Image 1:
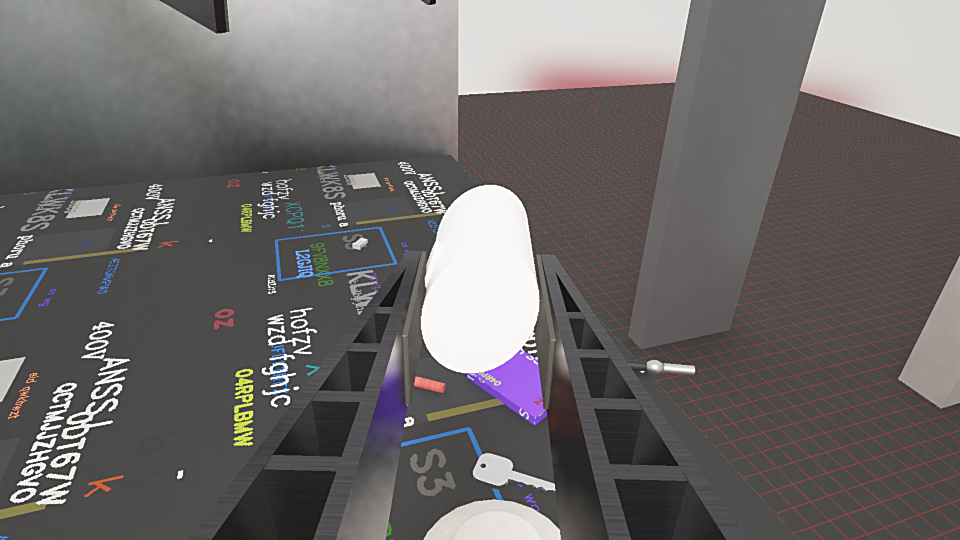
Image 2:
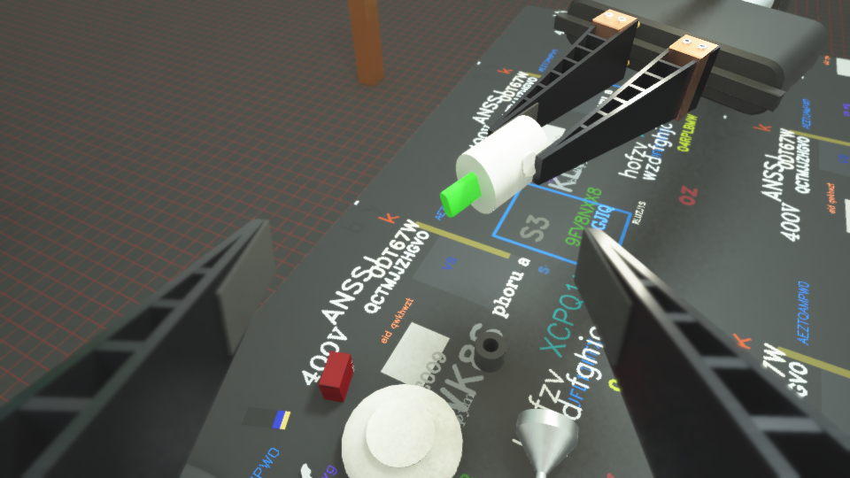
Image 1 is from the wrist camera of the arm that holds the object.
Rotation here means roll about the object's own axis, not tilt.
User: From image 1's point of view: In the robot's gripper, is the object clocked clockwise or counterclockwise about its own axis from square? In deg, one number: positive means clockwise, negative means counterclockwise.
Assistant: 19
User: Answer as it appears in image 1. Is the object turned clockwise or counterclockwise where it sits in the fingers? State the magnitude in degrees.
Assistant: 19° clockwise
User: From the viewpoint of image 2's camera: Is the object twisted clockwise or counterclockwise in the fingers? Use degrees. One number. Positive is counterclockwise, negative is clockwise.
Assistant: 19
